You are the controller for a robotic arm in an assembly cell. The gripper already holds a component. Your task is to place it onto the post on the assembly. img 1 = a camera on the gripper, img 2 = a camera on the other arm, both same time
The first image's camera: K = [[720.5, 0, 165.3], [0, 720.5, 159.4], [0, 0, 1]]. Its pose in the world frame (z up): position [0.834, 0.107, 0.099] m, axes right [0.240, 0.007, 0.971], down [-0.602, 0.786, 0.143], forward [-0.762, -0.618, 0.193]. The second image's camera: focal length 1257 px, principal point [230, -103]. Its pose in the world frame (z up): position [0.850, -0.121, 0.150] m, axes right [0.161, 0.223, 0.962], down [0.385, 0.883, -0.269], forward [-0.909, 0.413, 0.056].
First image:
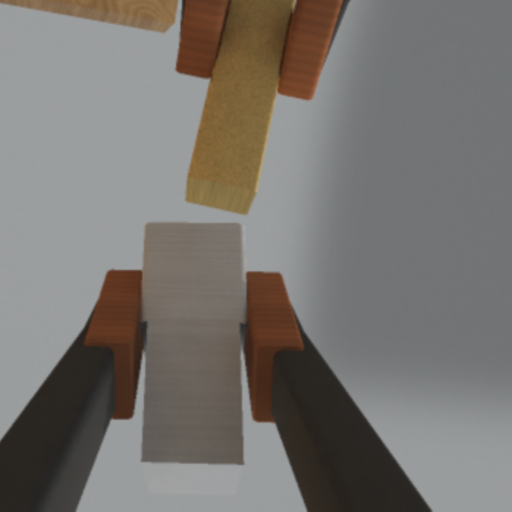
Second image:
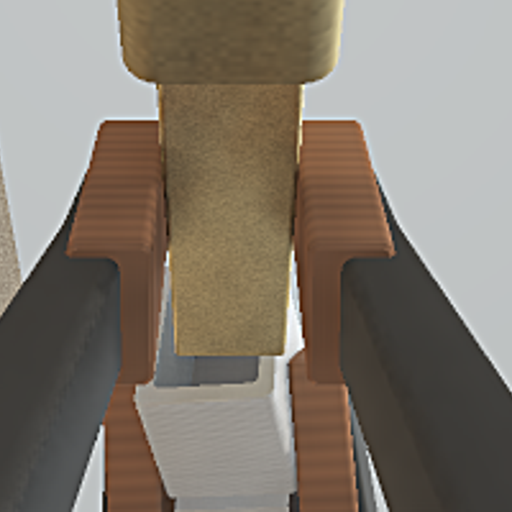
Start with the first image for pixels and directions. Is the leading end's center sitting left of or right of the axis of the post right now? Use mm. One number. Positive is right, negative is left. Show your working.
Leading end at [194, 250], post at [218, 197]
Gap along the axis ≈ 13.9 mm
Pushed straight on, it lands at [206, 194]
Its miss has a component of 12.2 px left
Scale that way ≈ 4.21 px/mm
Offset = 12.2 / 4.21 = 2.9 mm
=> -2.9

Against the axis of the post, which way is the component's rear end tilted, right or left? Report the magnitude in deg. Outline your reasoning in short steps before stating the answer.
Leading end at [194, 250]
30 mm back along its center line: [193, 379]
If it were straight, that would be at [164, 382]
The difference has a component of 26.9 px right
At about 4.68 px/mm, that's 26.9 / 4.68 = 5.7 mm
Its rear end leans asin(5.7 / 30) = 11° that way, so its leading end points left
=> right, 11°

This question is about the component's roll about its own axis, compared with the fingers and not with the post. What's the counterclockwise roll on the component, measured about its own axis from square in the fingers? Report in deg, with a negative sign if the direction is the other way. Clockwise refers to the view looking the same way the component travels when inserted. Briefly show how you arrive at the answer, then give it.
Across its leading end, its midline runs from [147, 249] to [241, 251]
Square in the fingers, that would run from [147, 249] to [241, 251]
So it's rolled about 0°
=> 0

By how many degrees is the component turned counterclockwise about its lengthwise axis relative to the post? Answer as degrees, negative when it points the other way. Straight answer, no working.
3

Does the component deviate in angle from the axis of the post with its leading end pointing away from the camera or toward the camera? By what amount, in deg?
away, 16°

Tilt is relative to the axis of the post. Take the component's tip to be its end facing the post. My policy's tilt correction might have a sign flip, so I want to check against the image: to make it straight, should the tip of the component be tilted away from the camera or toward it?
The tip should be tilted toward the camera.
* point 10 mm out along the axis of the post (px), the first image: [209, 237]
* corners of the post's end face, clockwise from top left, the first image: [187, 176], [256, 191], [246, 215], [184, 201]
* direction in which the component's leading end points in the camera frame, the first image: [0.03, -0.83, 0.55]
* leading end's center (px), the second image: [212, 327]
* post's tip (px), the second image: [230, 286]
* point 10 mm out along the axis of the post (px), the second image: [230, 317]
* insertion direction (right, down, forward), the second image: [0.00, -0.70, -0.71]
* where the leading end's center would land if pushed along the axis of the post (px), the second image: [211, 284]

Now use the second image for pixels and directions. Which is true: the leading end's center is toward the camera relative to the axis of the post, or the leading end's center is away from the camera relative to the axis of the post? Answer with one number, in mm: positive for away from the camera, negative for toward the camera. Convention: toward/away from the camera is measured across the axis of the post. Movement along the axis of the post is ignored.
0.3
